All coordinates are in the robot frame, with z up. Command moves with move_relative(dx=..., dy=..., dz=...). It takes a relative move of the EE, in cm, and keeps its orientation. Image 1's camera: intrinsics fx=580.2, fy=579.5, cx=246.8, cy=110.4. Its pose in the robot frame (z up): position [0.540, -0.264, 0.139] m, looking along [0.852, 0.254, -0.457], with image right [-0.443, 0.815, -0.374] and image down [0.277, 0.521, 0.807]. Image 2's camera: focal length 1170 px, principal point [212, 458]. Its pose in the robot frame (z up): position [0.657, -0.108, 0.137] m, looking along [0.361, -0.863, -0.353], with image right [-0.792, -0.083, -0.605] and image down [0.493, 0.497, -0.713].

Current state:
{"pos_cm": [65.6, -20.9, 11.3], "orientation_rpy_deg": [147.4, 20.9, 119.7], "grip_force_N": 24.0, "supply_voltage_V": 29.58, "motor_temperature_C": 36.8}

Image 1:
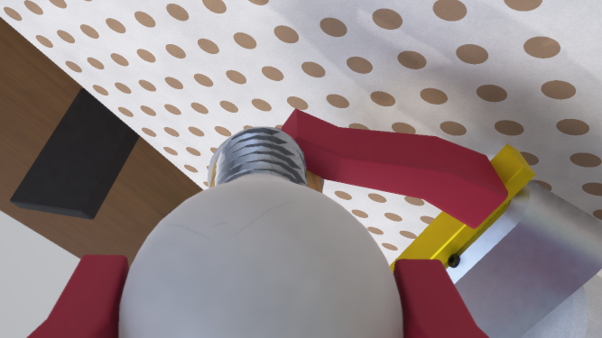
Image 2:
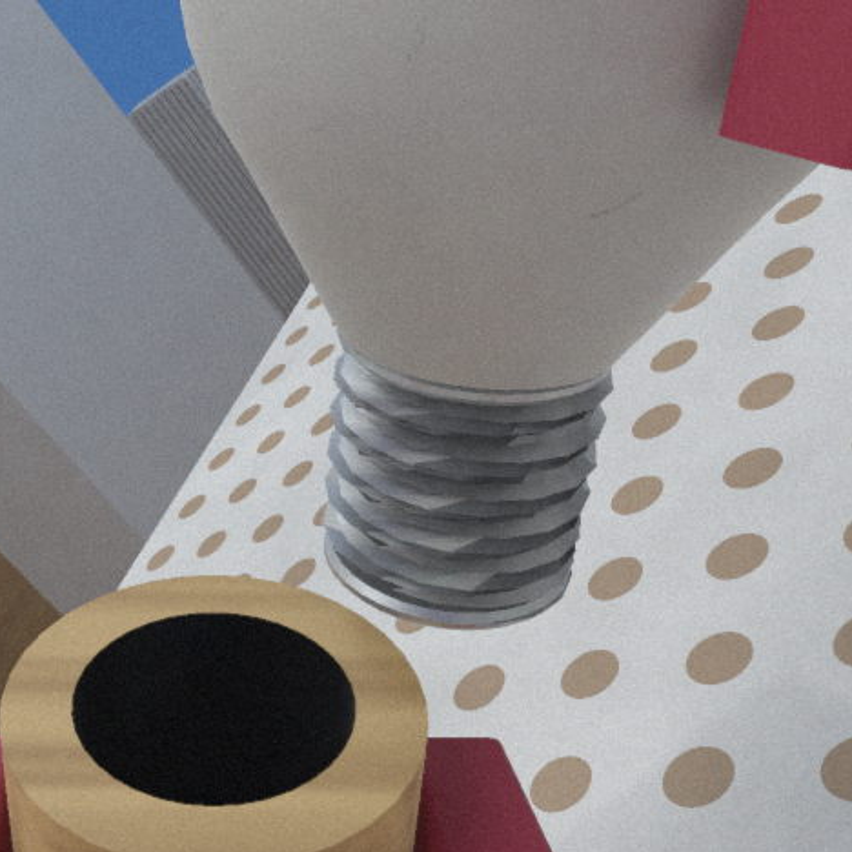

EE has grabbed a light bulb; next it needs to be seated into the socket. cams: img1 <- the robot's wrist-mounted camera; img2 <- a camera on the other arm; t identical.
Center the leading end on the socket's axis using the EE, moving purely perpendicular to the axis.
move_relative(dx=1.8, dy=1.8, dz=1.4)
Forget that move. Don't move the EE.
move_relative(dx=0.0, dy=0.0, dz=0.0)
